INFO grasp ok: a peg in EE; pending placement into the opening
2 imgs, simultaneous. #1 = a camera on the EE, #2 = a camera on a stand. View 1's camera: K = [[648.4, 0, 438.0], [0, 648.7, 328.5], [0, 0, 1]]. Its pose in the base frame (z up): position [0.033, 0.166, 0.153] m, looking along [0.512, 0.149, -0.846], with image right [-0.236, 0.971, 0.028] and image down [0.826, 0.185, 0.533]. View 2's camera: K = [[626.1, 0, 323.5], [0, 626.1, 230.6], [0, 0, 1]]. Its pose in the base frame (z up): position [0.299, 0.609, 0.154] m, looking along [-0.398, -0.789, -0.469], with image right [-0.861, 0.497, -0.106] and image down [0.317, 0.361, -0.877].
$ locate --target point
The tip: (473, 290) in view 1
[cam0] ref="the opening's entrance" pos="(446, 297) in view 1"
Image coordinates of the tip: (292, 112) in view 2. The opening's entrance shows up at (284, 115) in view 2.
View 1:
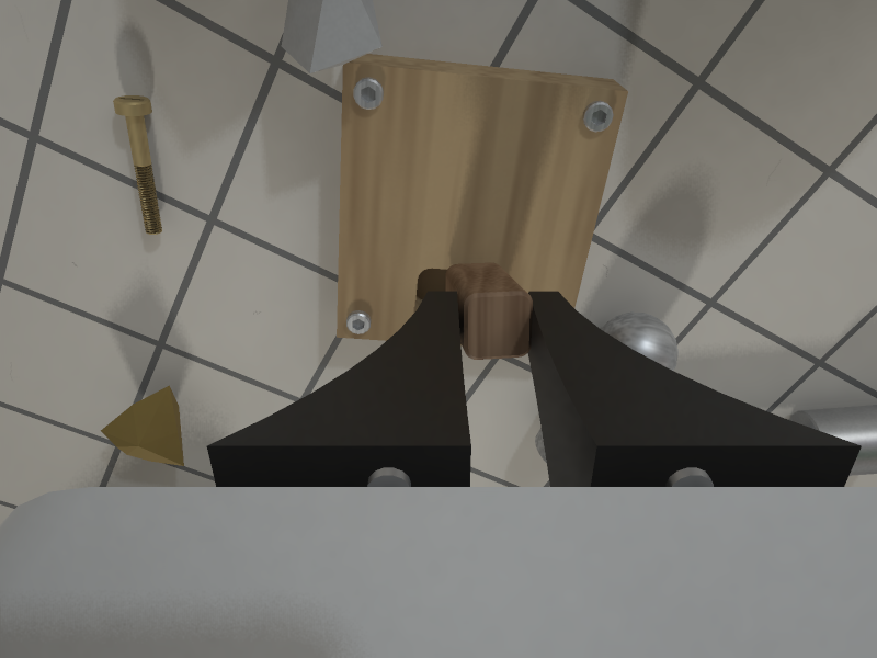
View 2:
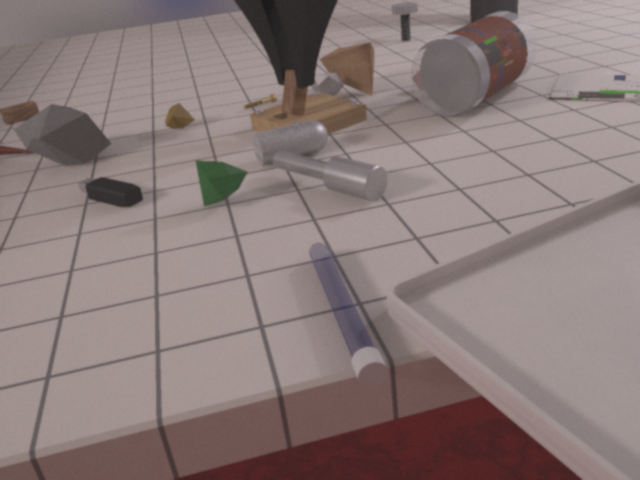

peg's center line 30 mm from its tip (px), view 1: (498, 326)
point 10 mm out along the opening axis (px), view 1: (448, 318)
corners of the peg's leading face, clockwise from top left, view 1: (448, 266), (499, 264), (498, 314), (448, 316)
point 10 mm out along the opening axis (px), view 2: (282, 102)
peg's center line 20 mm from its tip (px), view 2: (296, 85)
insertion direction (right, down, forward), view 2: [0.11, 0.88, 0.47]
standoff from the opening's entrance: 2.2 mm
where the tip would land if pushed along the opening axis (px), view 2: (293, 115)
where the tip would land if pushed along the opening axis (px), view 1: (473, 286)

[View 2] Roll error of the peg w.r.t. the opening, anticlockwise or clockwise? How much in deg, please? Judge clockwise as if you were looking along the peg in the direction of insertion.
anticlockwise, 6°

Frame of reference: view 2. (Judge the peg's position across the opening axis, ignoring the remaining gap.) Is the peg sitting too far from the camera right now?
No

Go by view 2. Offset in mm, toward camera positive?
3.4 mm

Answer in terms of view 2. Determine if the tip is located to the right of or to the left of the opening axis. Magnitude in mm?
right, 6.3 mm

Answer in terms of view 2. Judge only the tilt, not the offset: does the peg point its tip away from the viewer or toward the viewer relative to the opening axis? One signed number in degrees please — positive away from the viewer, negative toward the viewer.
-5

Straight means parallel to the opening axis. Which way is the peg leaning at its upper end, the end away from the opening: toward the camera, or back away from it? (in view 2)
Back away from it

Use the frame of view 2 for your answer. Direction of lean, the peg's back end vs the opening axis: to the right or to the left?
right

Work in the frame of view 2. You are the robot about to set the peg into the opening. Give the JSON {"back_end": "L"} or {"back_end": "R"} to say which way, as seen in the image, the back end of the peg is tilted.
{"back_end": "R"}

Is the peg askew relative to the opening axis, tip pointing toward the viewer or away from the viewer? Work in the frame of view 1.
away

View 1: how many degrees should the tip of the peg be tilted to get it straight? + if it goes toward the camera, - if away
+14°
